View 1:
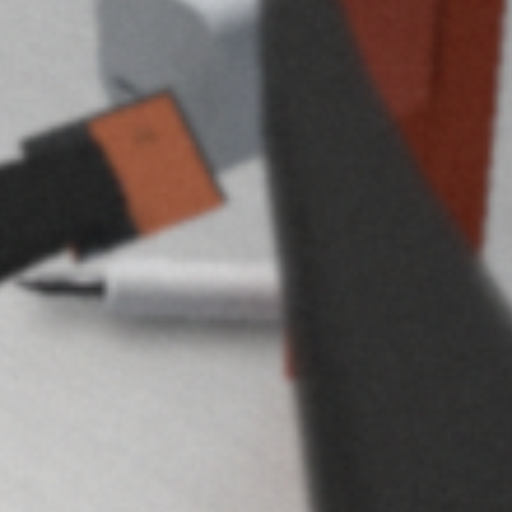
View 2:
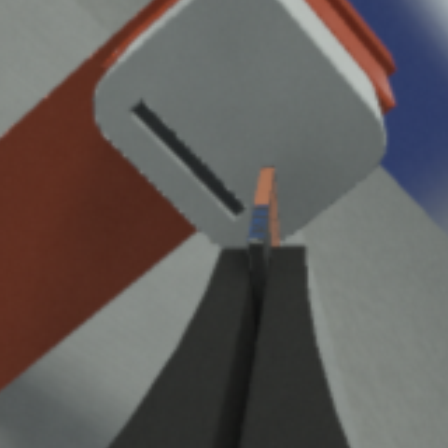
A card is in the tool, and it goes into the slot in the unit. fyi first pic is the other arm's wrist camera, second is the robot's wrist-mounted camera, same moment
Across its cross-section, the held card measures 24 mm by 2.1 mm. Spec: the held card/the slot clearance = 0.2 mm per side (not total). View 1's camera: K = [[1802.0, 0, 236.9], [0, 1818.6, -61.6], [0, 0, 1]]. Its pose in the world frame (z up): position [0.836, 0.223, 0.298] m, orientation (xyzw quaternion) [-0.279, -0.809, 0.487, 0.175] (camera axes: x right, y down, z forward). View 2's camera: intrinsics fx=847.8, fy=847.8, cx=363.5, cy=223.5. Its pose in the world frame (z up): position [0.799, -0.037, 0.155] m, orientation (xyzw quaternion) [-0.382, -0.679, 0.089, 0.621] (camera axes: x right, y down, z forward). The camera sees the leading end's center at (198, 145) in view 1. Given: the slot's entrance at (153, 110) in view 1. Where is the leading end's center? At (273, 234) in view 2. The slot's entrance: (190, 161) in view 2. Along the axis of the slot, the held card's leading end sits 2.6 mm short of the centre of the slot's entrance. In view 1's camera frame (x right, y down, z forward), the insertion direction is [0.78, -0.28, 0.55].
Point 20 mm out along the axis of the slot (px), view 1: (65, 146)
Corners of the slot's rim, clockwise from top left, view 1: (116, 77), (191, 133), (191, 144), (116, 88)
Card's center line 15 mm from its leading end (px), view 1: (129, 171)
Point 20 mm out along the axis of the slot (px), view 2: (172, 209)
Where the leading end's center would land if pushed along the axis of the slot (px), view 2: (273, 227)
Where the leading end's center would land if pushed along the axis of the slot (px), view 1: (209, 140)
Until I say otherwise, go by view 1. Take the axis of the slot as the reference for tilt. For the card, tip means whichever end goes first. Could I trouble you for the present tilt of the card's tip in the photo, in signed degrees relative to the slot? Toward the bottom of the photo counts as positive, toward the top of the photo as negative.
+2°
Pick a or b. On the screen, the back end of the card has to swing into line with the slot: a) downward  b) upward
a
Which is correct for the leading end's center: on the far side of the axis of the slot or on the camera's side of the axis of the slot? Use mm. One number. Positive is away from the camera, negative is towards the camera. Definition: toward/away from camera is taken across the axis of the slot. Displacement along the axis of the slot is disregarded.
-15
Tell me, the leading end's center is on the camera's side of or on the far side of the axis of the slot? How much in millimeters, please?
Camera's side, 15 mm
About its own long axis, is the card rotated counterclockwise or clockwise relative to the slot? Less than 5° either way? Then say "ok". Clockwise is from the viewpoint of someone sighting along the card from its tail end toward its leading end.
Clockwise
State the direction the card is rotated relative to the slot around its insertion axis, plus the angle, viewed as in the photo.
clockwise, 37°
